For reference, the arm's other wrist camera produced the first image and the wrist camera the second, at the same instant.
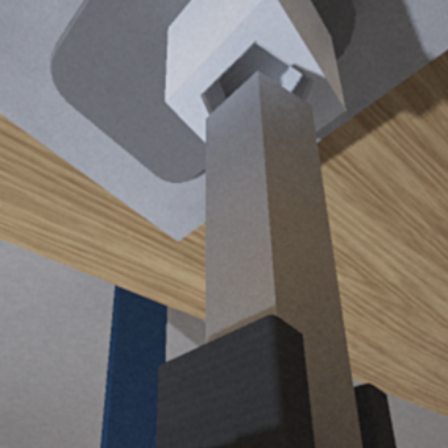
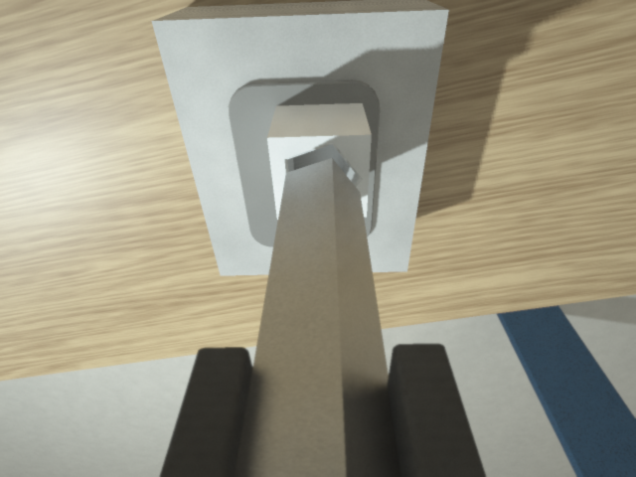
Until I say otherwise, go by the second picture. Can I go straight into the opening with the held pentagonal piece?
Yes. It's lined up and straight, so guide it straight in.
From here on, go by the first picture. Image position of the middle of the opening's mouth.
(256, 106)
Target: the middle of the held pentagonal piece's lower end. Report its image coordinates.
(257, 125)
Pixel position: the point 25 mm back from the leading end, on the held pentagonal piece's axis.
(262, 193)
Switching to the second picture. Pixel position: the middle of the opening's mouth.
(320, 180)
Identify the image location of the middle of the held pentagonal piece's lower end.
(320, 191)
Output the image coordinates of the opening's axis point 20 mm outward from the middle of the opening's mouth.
(320, 209)
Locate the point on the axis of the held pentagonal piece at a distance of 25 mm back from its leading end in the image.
(319, 232)
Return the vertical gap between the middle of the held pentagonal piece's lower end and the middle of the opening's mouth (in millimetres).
8.2
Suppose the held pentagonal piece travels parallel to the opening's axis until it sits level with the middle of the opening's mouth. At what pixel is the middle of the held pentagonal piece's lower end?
(320, 180)
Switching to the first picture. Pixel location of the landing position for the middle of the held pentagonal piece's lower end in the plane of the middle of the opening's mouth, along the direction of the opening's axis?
(255, 105)
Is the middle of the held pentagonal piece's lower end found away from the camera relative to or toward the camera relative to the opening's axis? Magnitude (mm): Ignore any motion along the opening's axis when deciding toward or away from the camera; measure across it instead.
0.1 mm toward
